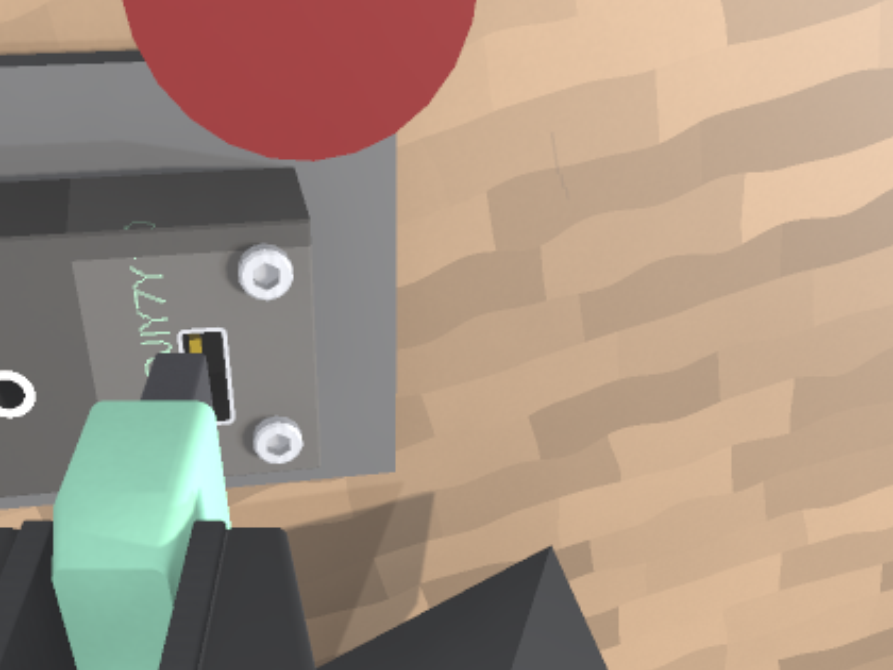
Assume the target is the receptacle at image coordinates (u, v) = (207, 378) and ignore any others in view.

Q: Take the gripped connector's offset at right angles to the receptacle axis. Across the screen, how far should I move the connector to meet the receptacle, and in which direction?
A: 2.1 mm to the right
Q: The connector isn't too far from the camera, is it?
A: No, it isn't.
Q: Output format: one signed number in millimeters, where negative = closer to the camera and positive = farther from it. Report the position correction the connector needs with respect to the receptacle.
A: 16.1
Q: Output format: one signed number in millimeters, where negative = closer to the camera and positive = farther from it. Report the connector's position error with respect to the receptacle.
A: -16.1
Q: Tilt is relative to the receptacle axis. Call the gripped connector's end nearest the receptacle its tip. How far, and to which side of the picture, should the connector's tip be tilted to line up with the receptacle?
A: 11° to the left
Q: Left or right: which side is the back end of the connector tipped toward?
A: Left
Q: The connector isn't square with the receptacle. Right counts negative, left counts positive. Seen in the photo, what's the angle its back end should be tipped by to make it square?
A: -11°
